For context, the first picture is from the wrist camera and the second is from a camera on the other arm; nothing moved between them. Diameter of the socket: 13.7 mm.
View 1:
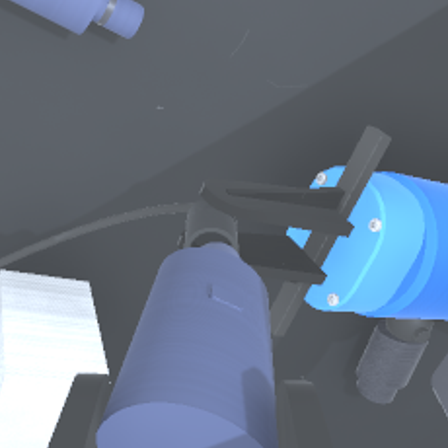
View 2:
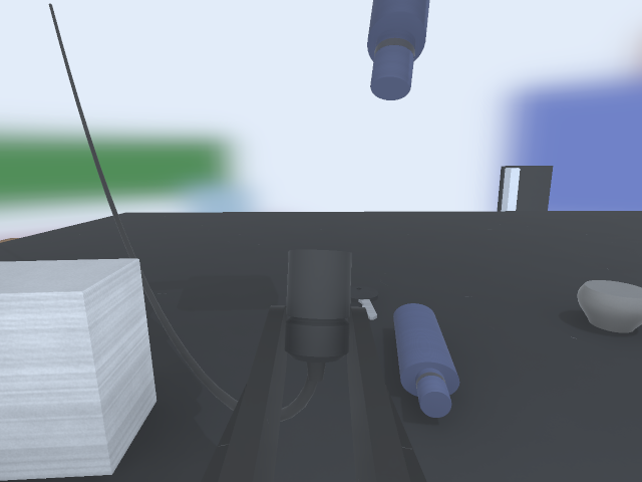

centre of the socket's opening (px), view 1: (211, 252)
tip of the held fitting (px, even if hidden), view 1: (216, 266)
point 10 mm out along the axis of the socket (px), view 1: (211, 266)
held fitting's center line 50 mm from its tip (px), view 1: (203, 358)
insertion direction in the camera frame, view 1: [0.02, -0.43, 0.90]
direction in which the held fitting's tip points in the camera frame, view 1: [0.07, -0.30, 0.95]
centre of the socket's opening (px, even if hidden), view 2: (320, 252)
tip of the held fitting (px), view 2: (390, 89)
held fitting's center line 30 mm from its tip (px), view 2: (400, 7)
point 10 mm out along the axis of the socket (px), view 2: (321, 216)
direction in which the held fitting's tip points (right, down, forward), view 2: [-0.15, 0.97, -0.20]
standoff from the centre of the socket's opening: 51.5 mm
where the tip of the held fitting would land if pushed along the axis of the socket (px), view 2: (387, 255)
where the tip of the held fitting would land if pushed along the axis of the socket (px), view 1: (215, 190)

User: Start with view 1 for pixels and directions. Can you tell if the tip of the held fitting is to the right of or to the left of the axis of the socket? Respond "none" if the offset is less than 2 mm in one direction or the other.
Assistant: none

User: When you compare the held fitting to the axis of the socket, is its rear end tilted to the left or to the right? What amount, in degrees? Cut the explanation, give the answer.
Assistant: left, 2.9°

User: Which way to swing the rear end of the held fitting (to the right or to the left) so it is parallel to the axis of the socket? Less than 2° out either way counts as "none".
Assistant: right

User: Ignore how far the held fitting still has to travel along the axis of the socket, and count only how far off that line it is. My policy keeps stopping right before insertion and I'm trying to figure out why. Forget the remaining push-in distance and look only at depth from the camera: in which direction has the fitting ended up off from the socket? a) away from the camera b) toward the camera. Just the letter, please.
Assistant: b

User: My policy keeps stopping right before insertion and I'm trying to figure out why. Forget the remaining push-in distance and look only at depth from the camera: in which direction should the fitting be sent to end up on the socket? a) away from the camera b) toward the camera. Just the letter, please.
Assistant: a

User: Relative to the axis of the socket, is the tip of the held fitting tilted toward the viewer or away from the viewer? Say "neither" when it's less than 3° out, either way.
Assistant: away

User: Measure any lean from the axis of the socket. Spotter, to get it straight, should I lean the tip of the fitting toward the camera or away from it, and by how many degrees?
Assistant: Toward the camera, 8.2°

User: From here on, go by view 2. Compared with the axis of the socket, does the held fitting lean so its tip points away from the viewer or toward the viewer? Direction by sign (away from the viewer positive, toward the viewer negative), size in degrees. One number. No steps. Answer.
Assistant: -6.5
